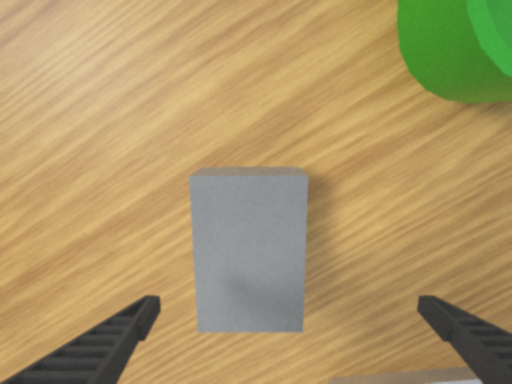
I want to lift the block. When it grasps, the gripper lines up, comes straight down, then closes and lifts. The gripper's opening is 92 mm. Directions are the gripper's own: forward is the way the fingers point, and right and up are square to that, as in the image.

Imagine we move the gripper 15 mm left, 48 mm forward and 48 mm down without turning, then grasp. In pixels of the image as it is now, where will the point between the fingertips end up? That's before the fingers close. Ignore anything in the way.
(250, 330)

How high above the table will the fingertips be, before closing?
21 mm

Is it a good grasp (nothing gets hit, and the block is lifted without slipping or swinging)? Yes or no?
No
